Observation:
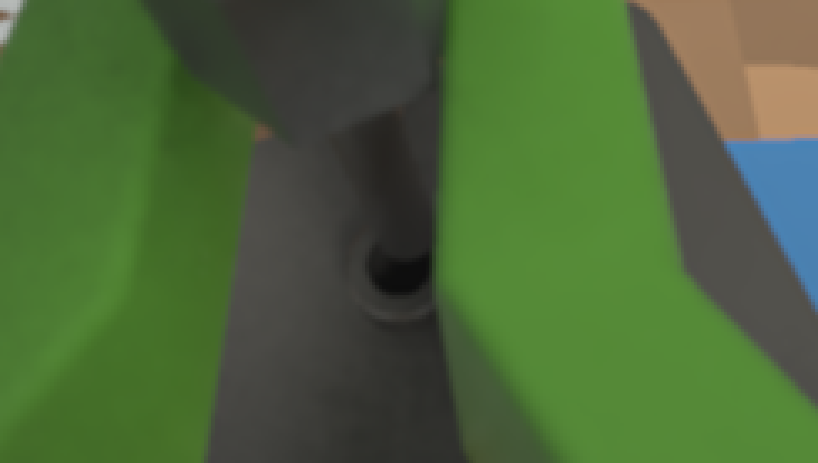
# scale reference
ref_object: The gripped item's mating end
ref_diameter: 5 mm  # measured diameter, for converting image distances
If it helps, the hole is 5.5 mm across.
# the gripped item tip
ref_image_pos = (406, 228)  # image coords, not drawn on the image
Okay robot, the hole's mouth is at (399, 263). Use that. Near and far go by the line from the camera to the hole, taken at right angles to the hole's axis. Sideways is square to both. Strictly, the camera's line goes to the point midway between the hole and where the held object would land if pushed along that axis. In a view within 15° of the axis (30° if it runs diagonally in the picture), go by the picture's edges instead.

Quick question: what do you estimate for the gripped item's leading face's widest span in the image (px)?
64 px
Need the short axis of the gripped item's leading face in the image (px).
60 px
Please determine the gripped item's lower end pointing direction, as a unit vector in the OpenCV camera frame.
[0.06, 0.47, 0.88]
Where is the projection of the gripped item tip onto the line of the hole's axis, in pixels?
(395, 252)
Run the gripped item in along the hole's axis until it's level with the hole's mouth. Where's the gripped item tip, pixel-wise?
(410, 240)
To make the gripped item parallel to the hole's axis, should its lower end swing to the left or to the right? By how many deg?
0°
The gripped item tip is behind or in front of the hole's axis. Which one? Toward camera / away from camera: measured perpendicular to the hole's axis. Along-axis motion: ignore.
behind
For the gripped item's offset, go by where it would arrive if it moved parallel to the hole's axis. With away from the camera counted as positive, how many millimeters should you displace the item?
-1 mm
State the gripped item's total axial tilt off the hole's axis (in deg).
0°
